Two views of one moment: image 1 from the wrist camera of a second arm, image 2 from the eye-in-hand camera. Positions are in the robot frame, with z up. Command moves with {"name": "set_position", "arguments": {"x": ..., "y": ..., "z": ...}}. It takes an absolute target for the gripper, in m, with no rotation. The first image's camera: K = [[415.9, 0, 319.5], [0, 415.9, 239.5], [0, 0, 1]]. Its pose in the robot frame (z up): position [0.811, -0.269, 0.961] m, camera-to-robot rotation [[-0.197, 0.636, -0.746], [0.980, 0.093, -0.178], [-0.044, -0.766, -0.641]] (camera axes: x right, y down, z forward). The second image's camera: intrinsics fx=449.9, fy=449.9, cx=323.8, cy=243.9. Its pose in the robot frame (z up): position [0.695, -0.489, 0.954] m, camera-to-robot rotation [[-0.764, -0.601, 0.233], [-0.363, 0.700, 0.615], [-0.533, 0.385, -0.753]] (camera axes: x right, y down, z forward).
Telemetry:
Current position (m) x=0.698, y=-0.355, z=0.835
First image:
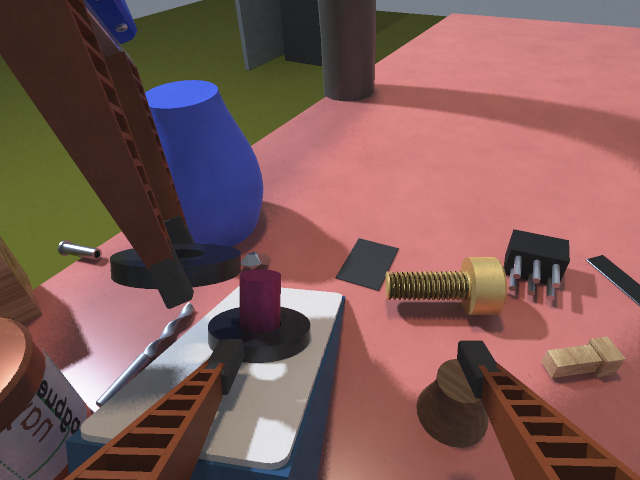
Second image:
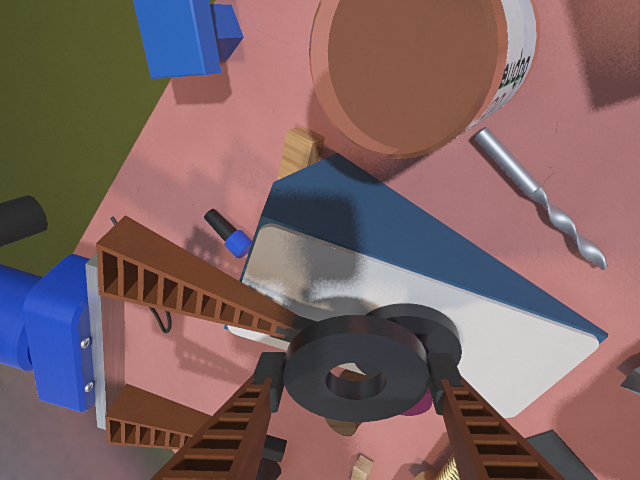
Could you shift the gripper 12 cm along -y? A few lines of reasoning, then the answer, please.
Now at x=0.698, y=-0.355, z=0.835
Move by x=0.000, y=-0.120, z=0.000
x: 0.698 + 0.000 = 0.698
y: -0.355 - 0.120 = -0.475
z: 0.835 + 0.000 = 0.835
Answer: {"name": "set_position", "arguments": {"x": 0.698, "y": -0.475, "z": 0.835}}
